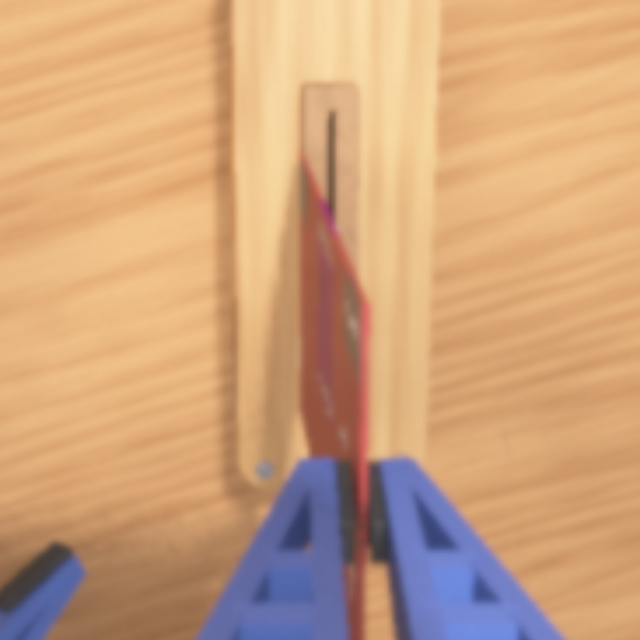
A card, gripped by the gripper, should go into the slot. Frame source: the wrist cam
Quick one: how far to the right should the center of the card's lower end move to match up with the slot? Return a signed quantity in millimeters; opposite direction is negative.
8.2
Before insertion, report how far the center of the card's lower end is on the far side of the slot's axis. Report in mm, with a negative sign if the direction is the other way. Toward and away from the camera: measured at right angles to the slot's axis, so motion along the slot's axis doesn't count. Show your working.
Tip at (300, 281), slot at (331, 245)
Gap along the axis ≈ 1.1 mm
Pushed straight in, it lands at (300, 279)
Its miss has a component of 22.8 px further from the camera
Scale that way ≈ 4.7 px/mm
Offset = 22.8 / 4.7 = 4.9 mm
Answer: 4.9
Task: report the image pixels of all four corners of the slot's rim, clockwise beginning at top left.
(327, 114), (336, 114), (334, 368), (326, 369)
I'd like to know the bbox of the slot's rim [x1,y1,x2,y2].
[326, 114, 336, 369]
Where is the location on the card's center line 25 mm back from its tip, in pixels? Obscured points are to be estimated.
(313, 328)
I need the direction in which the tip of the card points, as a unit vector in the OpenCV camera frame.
[-0.09, -0.22, 0.97]
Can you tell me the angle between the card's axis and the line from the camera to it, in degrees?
20
